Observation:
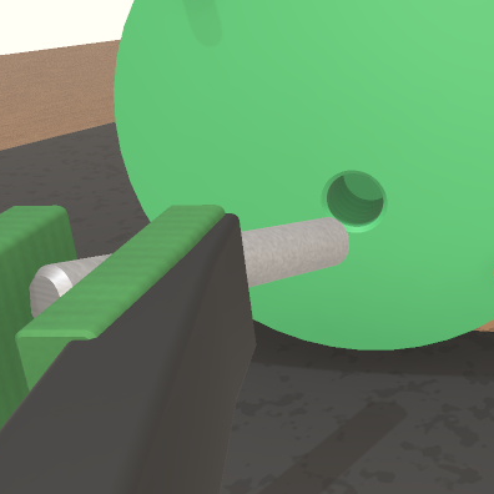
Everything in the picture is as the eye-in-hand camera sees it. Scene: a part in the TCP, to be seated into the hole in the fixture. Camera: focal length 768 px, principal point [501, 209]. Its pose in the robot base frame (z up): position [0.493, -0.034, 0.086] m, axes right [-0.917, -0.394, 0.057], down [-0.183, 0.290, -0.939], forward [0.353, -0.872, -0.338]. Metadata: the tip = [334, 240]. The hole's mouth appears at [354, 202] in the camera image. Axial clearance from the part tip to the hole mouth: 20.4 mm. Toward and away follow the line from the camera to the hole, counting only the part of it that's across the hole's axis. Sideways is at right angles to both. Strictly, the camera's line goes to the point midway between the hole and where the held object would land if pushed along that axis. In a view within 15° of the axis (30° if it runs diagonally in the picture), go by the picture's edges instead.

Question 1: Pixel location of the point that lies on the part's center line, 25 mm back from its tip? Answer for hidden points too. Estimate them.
[238, 260]
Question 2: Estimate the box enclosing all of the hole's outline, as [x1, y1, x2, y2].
[325, 174, 382, 228]
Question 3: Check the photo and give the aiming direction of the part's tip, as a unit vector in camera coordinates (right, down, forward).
[0.46, -0.10, 0.88]
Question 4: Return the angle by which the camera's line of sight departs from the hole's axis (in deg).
22.2
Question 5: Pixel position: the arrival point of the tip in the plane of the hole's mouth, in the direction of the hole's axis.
[353, 206]
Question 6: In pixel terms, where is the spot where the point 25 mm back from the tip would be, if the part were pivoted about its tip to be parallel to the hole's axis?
[302, 296]
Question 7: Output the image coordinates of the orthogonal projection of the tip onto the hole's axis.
[334, 235]
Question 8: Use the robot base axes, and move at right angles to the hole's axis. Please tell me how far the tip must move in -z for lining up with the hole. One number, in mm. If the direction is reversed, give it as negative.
-1.1
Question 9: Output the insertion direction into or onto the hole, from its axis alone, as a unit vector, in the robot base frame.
[0.39, -0.92, 0.00]
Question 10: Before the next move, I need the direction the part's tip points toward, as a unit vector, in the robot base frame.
[-0.09, -0.98, -0.17]
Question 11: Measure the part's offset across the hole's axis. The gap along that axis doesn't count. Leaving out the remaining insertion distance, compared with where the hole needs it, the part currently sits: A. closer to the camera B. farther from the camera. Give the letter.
B
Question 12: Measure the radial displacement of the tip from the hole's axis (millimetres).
1.1
